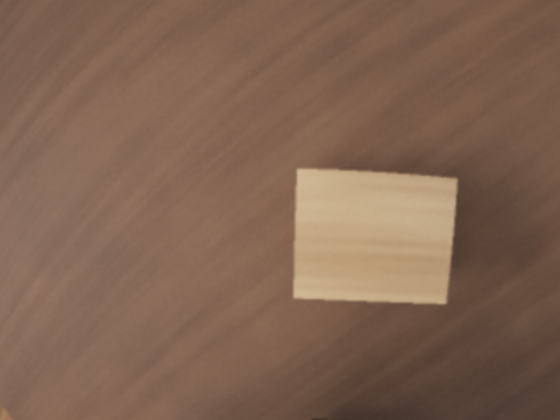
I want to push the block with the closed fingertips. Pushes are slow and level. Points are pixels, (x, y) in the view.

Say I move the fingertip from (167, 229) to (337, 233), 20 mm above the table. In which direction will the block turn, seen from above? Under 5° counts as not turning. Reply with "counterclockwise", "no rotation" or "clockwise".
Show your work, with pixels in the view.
In the view, it goes mostly right.
The center of mass is at (370, 230). Projected to the push's height, it's at (372, 234).
The push's line passes through the center of mass.
Pushing right, through the center of mass, slides it with almost no turn.
Answer: no rotation
